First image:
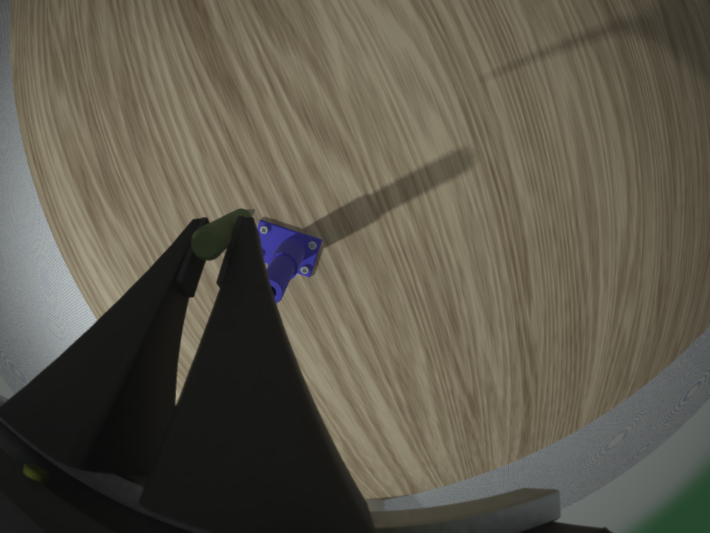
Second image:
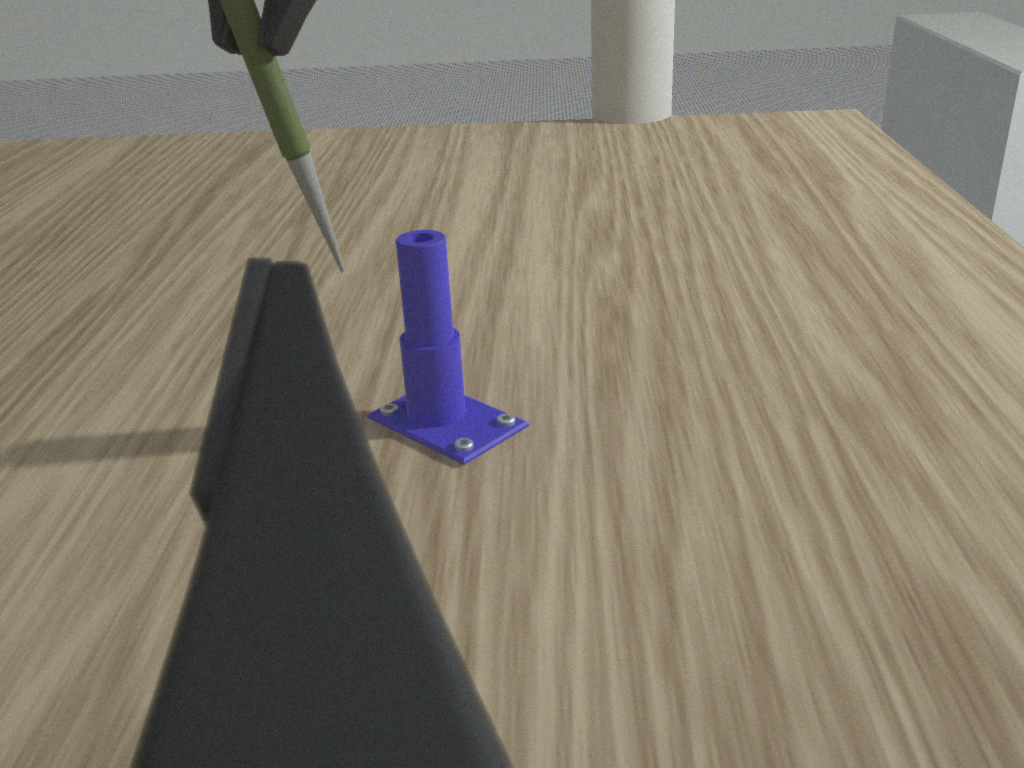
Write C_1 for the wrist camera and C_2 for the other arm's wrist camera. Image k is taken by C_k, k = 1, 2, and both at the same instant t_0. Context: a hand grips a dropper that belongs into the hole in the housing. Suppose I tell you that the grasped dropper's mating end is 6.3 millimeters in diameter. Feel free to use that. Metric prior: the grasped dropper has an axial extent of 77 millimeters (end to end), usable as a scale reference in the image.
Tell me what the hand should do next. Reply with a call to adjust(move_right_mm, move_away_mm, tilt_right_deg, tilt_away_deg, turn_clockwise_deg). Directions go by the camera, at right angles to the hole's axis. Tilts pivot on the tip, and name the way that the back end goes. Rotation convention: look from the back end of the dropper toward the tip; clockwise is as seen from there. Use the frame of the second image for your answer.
adjust(23.0, 38.3, 13, -1, 0)
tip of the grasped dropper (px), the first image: [253, 210]
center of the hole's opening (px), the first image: [268, 291]
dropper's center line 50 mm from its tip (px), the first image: [231, 225]
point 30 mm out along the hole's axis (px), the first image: [251, 323]
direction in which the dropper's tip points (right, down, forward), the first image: [-0.18, -0.23, 0.96]
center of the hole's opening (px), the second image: [420, 237]
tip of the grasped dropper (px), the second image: [343, 271]
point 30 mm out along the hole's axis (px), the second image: [411, 140]
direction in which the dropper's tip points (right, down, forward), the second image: [0.27, 0.84, 0.48]
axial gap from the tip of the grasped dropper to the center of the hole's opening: 6.2 mm
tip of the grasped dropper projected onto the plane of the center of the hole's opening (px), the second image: [345, 292]
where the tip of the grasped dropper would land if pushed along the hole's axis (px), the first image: [257, 207]
